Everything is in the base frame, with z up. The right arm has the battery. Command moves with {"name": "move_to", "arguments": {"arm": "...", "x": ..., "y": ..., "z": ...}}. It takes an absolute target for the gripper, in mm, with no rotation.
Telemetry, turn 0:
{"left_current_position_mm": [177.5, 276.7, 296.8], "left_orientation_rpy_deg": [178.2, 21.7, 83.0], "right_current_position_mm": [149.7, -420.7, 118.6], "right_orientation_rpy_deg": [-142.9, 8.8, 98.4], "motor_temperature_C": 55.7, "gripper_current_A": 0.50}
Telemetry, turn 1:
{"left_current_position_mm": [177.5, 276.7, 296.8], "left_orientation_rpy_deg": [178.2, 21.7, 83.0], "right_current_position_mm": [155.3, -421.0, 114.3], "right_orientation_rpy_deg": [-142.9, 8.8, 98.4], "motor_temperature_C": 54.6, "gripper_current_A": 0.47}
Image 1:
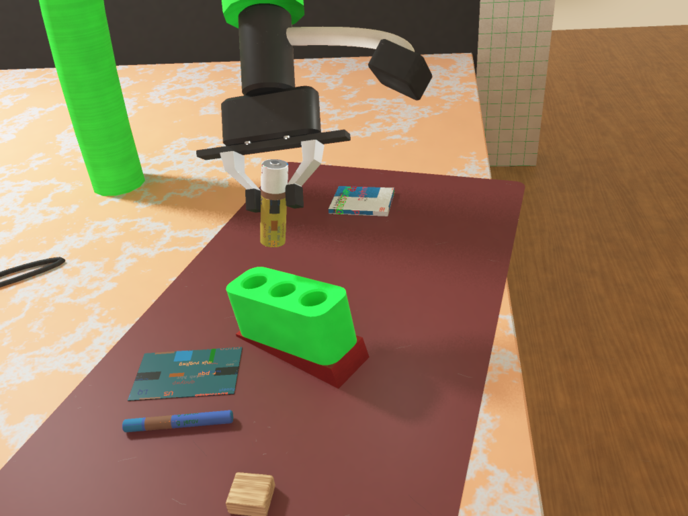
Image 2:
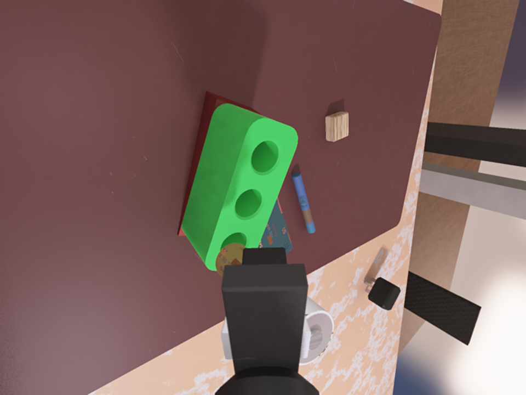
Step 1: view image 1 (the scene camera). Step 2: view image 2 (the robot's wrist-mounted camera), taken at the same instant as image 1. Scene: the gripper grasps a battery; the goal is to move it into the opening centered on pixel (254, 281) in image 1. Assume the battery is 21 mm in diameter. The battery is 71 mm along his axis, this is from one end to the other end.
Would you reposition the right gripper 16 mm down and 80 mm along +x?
{"name": "move_to", "arguments": {"arm": "right", "x": 235.3, "y": -421.0, "z": 98.3}}
